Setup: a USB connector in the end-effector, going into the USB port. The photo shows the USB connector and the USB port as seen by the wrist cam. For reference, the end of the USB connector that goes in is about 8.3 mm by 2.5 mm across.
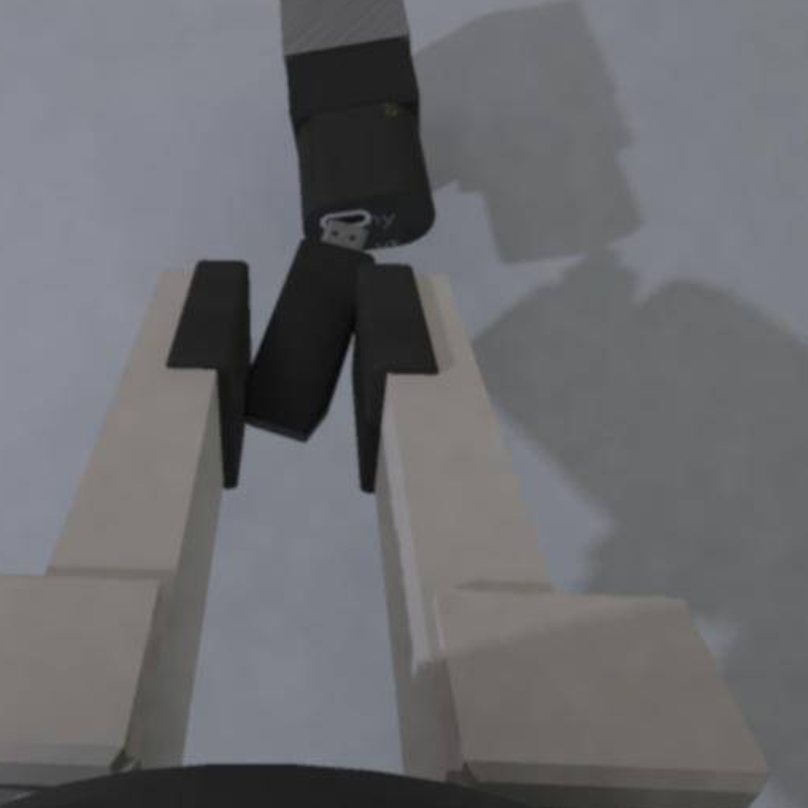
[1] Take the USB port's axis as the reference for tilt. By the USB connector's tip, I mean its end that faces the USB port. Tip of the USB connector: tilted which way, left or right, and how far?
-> 21° to the right
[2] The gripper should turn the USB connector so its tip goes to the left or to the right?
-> So the tip goes to the left.
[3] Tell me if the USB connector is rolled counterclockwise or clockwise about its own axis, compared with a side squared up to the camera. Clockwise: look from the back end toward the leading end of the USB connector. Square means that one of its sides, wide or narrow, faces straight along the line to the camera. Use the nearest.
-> counterclockwise
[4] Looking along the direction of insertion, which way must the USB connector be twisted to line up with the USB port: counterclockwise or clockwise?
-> counterclockwise
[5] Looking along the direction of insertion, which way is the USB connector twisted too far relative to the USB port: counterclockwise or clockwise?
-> clockwise
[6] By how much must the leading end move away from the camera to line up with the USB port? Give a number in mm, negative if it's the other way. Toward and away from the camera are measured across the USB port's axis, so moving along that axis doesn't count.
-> 7
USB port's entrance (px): (345, 220)
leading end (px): (347, 226)
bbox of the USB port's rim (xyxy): [325, 213, 365, 226]
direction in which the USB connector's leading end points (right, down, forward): [0.32, -0.84, 0.45]
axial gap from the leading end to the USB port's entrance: 8 mm
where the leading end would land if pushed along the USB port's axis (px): (344, 196)
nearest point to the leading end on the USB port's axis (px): (348, 249)
